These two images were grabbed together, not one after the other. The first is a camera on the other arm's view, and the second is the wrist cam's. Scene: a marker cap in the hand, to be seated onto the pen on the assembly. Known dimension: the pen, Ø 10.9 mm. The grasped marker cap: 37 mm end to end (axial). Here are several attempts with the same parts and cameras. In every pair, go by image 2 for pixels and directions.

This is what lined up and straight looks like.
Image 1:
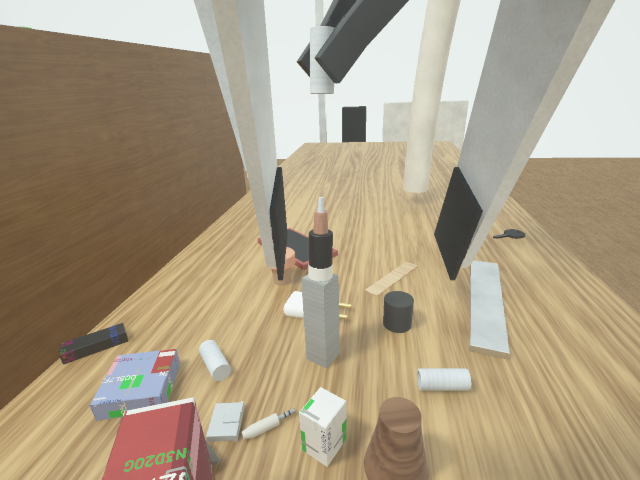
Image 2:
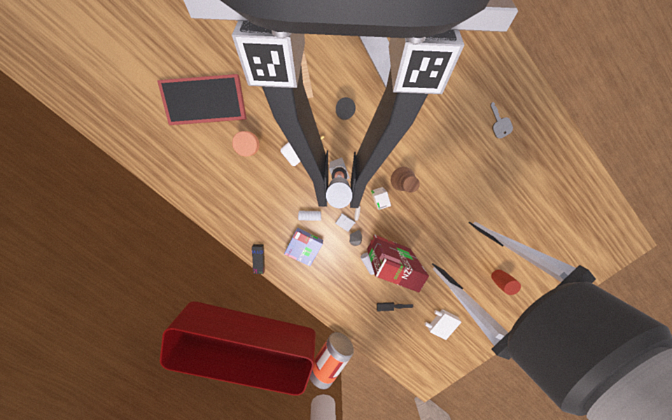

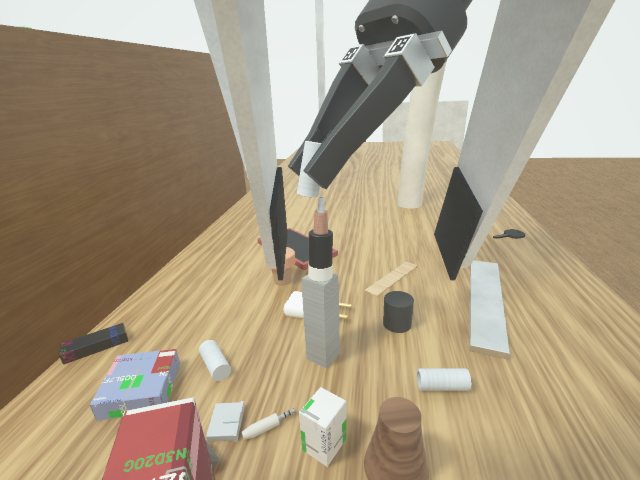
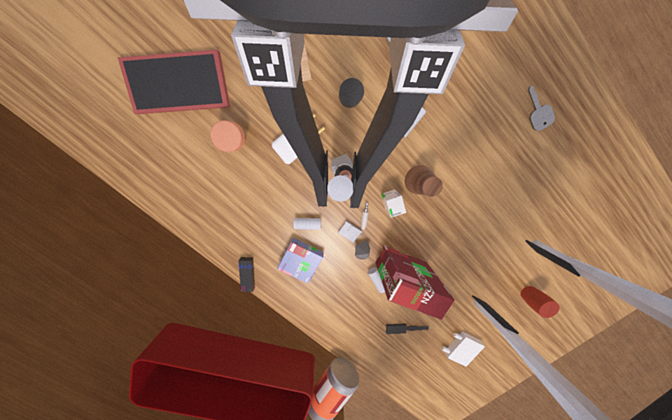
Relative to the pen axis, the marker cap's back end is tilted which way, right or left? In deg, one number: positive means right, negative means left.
+3
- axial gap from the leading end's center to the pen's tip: 1.5 mm

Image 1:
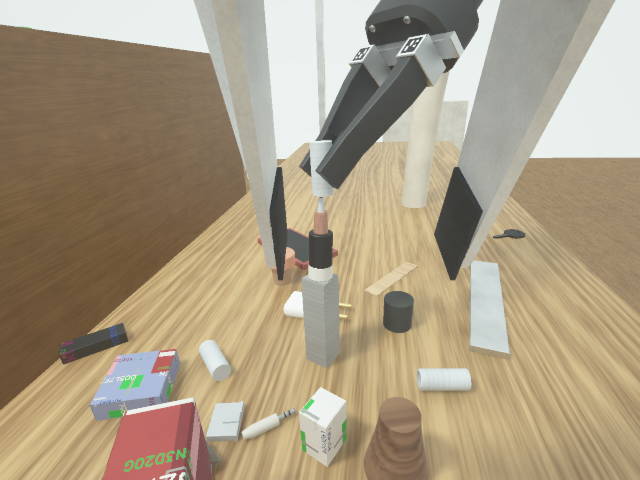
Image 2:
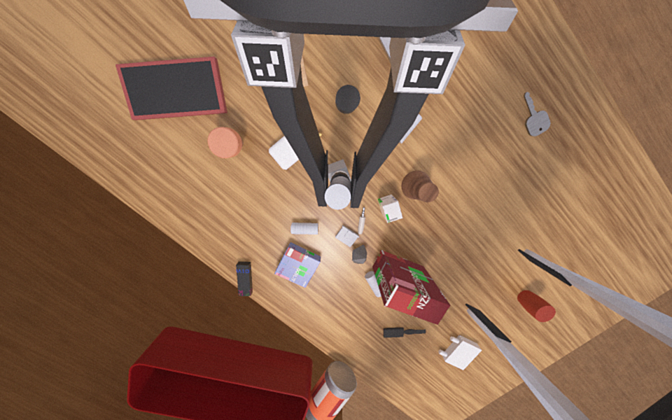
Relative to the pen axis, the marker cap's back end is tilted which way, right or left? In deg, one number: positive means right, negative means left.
-3
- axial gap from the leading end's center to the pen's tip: 2.0 mm

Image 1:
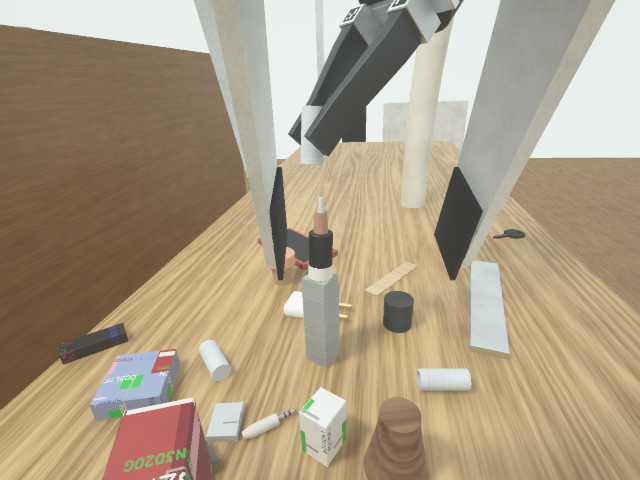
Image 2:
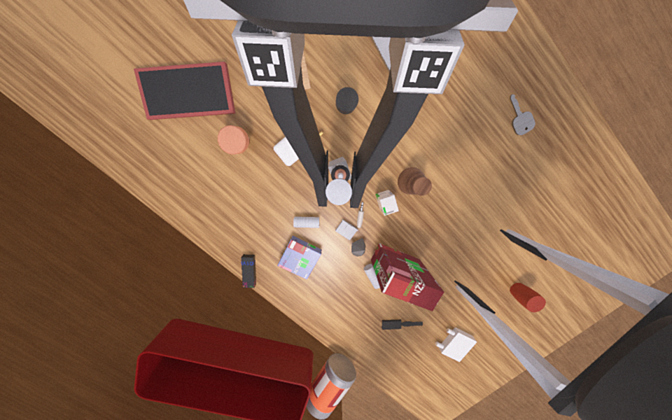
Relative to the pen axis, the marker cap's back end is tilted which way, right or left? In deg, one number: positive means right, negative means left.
-1
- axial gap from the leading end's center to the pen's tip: 24.6 mm

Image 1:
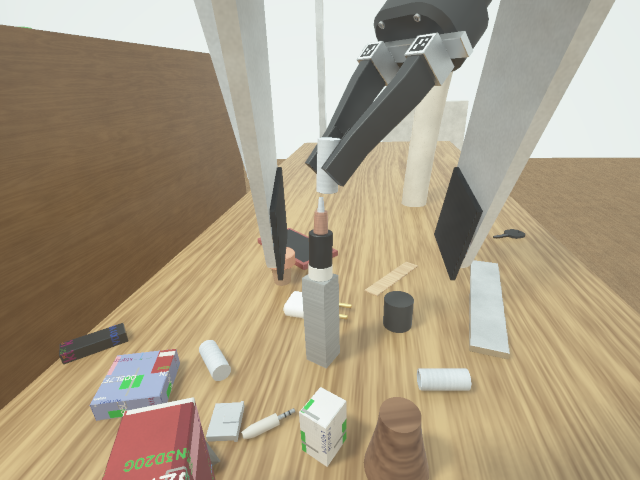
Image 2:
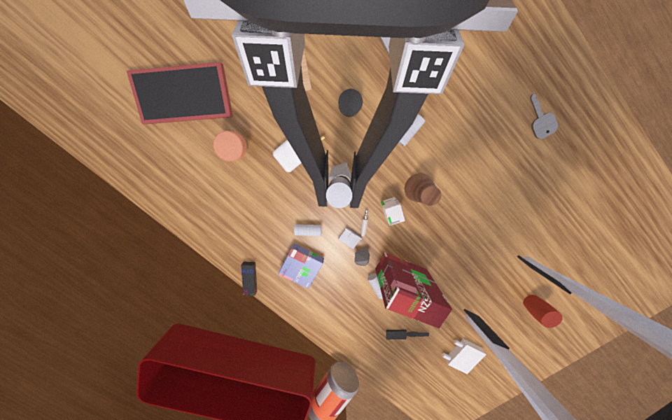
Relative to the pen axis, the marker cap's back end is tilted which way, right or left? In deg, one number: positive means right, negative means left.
+2
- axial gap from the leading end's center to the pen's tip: 3.7 mm
